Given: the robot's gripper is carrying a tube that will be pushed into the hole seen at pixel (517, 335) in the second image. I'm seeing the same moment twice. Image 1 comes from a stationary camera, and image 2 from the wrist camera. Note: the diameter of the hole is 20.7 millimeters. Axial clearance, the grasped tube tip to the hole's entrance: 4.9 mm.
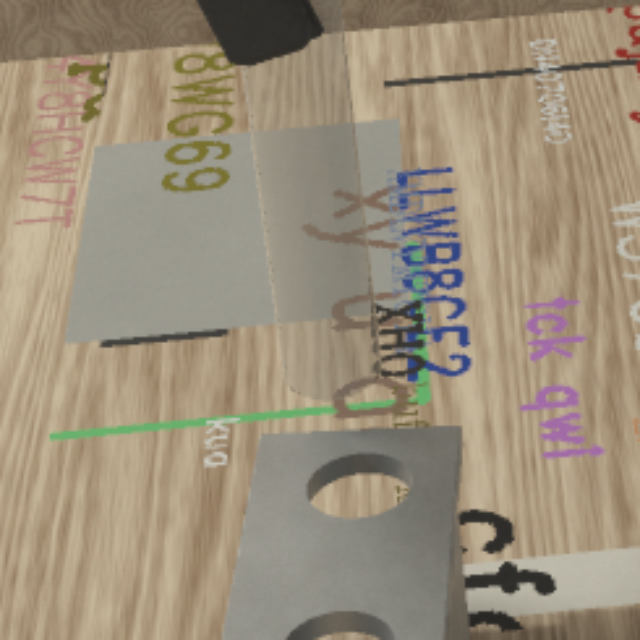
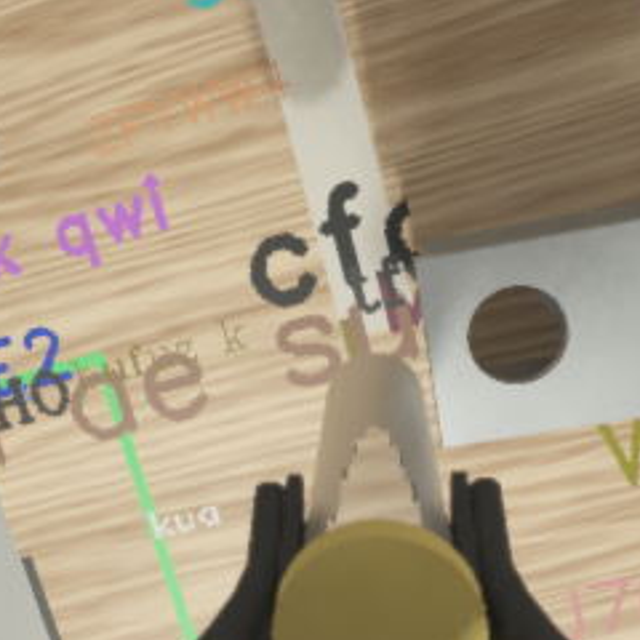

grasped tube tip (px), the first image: (333, 374)
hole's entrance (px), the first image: (359, 485)
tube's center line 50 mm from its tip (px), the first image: (307, 163)
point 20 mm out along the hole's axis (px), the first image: (349, 401)
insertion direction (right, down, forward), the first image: [0.05, 0.87, 0.48]
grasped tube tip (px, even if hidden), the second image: (374, 399)
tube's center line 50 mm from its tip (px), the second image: (376, 467)
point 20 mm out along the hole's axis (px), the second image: (530, 353)
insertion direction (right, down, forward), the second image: [0.11, -0.29, 0.95]
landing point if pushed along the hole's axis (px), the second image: (374, 394)
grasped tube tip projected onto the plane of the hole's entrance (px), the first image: (335, 394)
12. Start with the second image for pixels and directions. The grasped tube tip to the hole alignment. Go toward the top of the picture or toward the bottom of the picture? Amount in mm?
up, 13.1 mm
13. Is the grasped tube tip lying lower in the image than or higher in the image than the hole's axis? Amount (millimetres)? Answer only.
lower, 13.1 mm
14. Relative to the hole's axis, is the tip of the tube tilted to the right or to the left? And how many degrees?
0.0°
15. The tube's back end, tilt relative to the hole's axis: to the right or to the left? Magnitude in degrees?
0.0°
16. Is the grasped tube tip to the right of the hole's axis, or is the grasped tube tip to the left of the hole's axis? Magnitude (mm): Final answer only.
left, 29.0 mm
